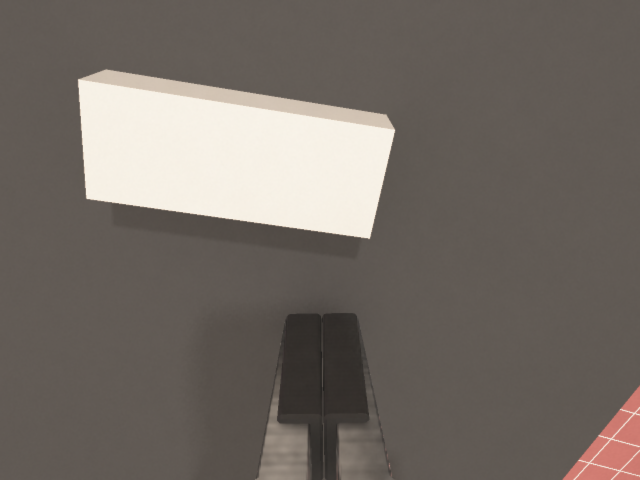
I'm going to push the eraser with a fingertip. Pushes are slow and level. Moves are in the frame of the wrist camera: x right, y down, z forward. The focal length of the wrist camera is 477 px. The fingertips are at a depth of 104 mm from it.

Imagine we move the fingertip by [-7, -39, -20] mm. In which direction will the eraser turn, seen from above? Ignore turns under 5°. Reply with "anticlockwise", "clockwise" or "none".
anticlockwise
